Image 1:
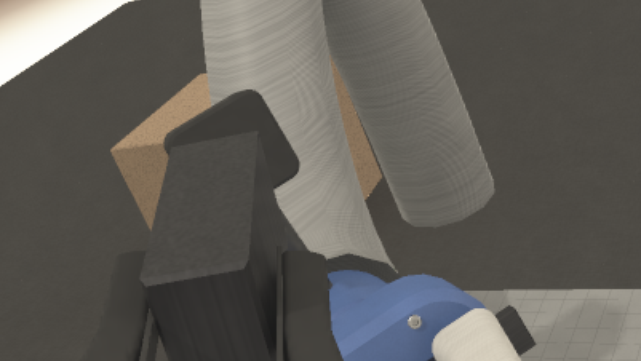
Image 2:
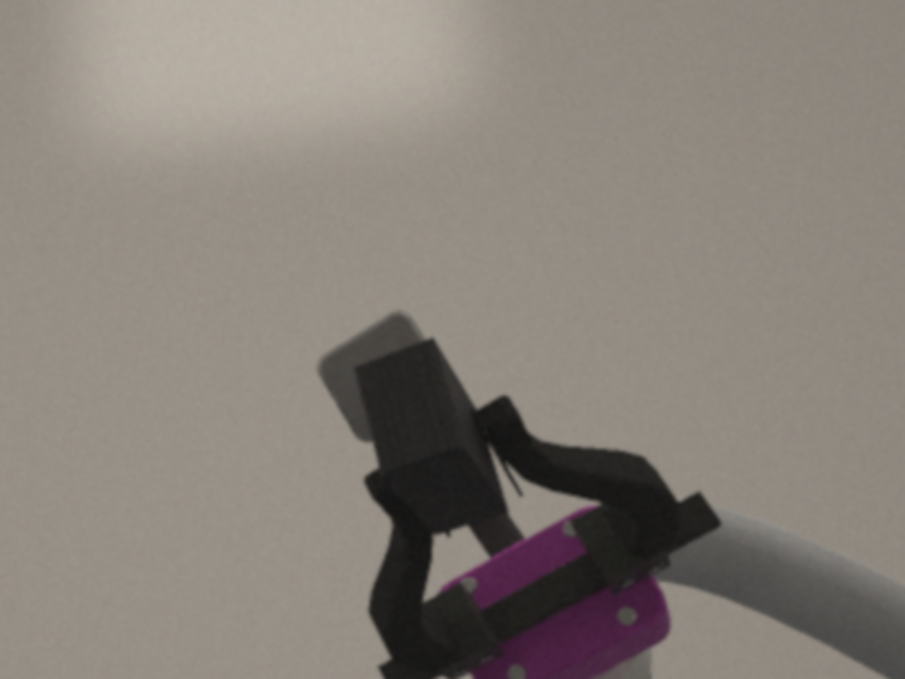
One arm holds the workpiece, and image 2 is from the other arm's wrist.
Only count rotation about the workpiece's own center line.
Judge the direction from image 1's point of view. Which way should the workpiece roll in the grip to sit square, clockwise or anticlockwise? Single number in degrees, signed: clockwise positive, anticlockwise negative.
12.9

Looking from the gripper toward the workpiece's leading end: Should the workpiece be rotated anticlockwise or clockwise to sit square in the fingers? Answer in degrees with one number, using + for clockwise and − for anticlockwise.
12.9

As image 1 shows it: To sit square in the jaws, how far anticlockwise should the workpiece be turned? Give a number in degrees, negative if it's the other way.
-12.9

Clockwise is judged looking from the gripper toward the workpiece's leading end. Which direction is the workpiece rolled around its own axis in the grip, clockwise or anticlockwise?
Anticlockwise
